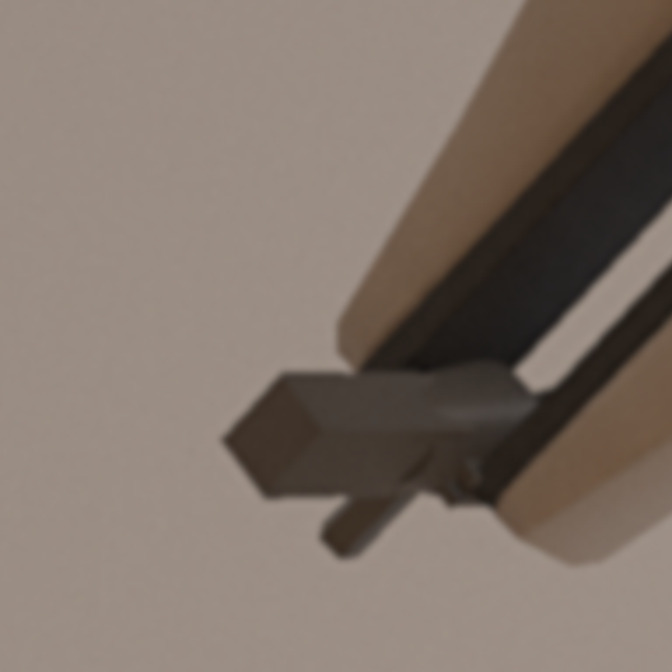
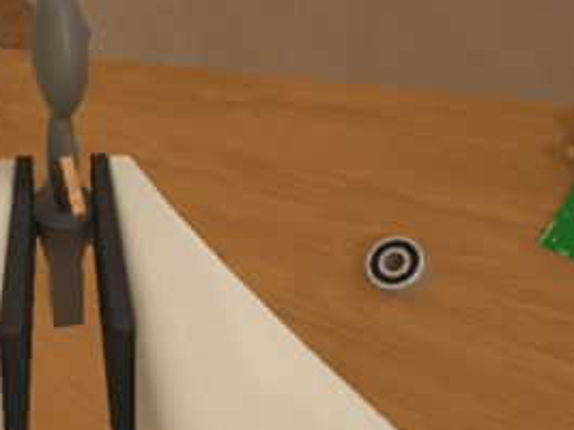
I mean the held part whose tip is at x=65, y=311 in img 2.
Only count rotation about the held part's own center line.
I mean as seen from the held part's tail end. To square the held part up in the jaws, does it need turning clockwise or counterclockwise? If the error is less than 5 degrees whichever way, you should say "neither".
clockwise

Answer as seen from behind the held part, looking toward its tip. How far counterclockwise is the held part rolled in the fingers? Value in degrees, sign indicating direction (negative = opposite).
7

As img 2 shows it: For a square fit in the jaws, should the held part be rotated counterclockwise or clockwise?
clockwise

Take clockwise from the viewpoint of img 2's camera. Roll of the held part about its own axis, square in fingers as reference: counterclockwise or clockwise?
counterclockwise
